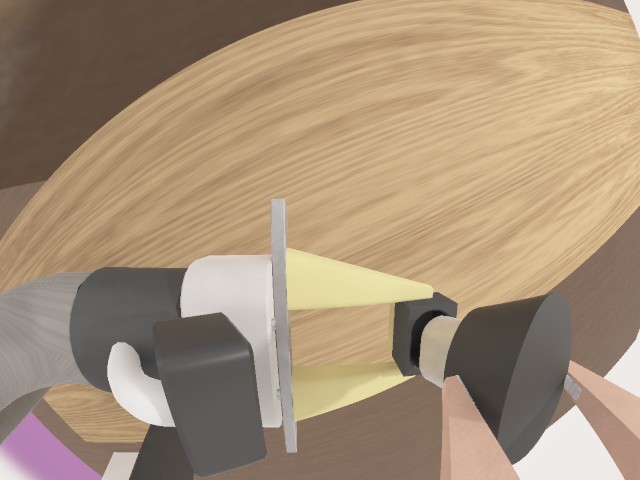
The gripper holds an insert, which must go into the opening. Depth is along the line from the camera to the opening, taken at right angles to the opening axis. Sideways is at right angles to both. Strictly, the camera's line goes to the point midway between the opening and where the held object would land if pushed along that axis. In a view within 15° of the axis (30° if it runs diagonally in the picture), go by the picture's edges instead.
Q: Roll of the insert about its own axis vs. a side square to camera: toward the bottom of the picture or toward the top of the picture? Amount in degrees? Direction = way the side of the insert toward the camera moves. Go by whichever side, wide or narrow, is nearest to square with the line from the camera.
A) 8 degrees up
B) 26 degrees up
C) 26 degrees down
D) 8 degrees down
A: C
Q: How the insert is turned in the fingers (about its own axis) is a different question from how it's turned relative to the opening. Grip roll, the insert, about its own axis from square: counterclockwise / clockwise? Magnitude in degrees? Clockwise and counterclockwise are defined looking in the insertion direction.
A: clockwise, 1 degree
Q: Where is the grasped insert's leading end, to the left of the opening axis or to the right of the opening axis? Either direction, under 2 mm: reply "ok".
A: ok
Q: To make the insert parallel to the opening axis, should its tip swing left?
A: no
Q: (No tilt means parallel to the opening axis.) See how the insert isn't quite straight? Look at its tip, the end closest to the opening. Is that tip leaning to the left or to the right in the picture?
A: Left
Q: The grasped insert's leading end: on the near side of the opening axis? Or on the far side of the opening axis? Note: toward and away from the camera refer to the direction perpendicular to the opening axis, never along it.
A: near side
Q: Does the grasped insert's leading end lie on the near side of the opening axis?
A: yes
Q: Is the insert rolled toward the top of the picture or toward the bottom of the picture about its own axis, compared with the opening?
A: up
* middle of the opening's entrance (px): (431, 341)
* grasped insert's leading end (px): (436, 348)
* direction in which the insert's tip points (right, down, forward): [-0.25, 0.08, 0.97]
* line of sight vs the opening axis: 33 degrees
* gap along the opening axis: 10 mm
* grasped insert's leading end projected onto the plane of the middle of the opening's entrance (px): (428, 339)
